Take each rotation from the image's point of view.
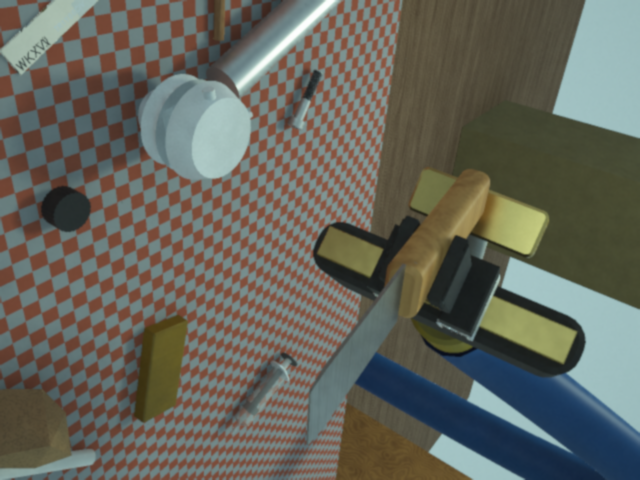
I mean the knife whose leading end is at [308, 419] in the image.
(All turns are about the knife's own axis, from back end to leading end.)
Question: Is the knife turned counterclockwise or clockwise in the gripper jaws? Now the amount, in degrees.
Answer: 4° counterclockwise
